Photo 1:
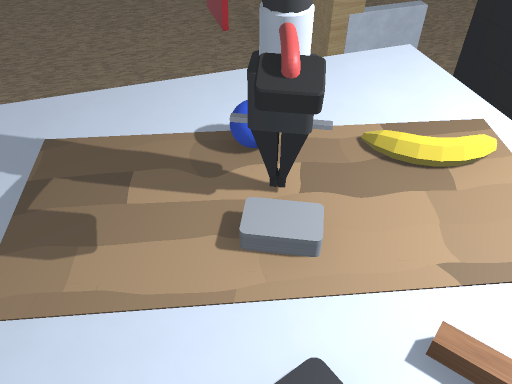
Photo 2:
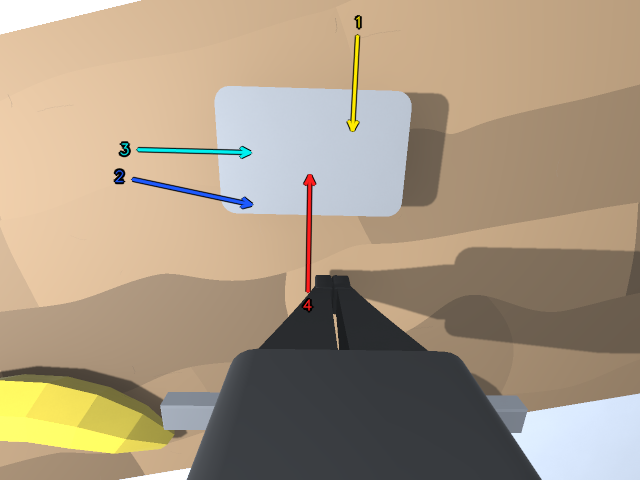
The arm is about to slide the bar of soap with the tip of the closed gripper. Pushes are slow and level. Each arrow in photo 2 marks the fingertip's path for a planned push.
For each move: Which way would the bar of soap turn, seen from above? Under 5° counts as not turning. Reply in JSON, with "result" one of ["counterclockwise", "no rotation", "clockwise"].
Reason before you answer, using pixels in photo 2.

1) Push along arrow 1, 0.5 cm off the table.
Center of mass: [312, 154]
Path: [357, 36] to [352, 129]
Looking along the push, its line passes 1.9 cm left of the center of mass.
Pushing on the left turns it clockwise.
Answer: {"result": "clockwise"}
